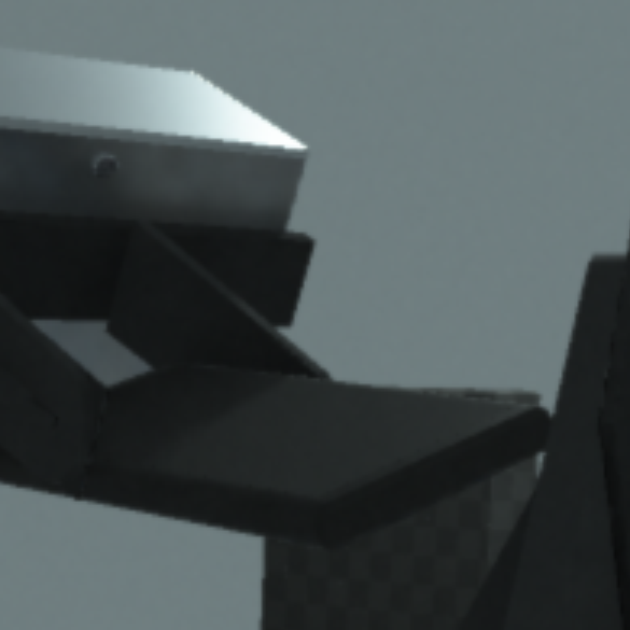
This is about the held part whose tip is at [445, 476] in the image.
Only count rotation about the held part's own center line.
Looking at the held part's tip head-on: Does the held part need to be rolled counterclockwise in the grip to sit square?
No
